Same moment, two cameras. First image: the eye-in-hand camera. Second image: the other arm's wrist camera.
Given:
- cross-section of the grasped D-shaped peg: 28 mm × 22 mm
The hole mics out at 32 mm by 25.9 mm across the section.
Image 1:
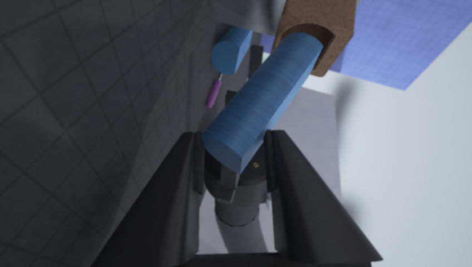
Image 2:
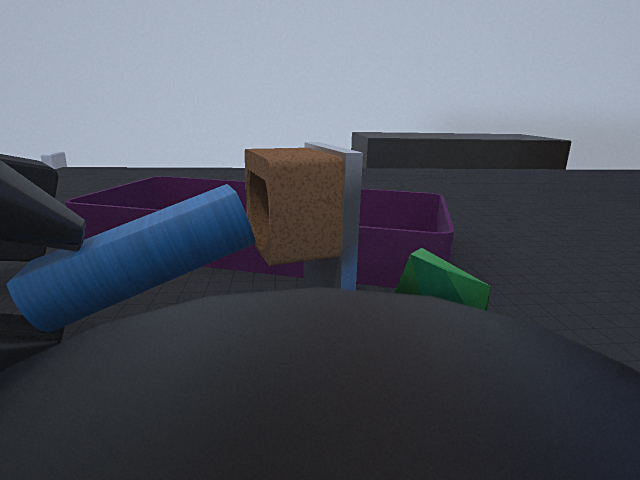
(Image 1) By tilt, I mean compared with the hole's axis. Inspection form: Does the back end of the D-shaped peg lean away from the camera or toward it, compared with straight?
The back end leans 5° toward the camera.
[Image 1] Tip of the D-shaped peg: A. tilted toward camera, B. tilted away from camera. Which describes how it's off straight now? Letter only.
B
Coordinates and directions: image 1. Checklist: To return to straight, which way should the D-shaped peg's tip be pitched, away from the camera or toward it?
The tip should be pitched 5° toward the camera.
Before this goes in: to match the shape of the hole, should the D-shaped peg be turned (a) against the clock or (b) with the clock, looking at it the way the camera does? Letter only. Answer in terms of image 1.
b
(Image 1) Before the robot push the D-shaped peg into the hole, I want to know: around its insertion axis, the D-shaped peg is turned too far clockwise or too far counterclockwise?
Too far counterclockwise
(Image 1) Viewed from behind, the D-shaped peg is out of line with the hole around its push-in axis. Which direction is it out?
Counterclockwise
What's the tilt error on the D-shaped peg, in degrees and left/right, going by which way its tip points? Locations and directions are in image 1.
18° right
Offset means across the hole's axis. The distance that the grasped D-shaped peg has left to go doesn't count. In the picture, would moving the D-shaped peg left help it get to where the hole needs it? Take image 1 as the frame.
No
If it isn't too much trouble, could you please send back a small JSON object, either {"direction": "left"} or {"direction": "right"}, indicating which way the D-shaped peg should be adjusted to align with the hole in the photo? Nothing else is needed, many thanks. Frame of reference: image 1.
{"direction": "right"}
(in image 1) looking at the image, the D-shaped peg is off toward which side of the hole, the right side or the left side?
the left side
